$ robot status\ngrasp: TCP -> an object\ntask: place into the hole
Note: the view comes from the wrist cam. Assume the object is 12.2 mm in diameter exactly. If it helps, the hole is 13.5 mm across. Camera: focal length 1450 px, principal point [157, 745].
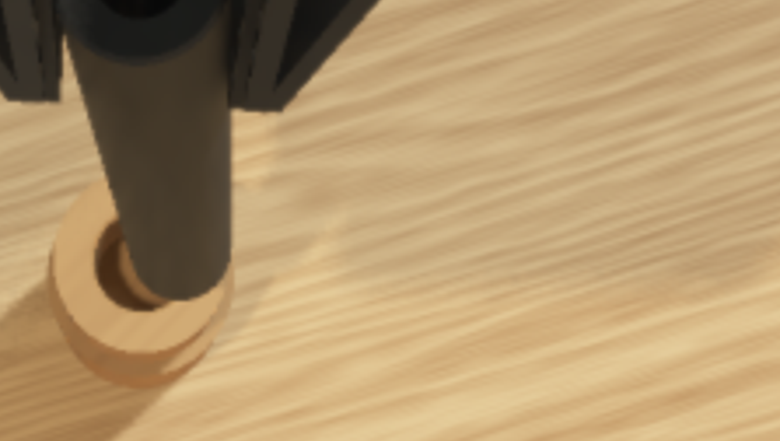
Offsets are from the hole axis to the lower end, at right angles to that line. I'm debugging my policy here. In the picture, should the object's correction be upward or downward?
Upward

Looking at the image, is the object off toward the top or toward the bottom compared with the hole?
It's off toward the bottom of the image.

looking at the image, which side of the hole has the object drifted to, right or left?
right

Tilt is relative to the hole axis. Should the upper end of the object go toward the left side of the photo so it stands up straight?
No

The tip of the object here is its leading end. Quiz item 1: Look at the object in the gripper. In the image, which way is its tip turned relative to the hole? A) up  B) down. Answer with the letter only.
B

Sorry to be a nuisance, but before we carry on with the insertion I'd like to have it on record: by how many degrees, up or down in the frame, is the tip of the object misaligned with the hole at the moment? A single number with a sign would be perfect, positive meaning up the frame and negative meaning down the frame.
-4.7°

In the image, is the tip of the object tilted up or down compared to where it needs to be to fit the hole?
down
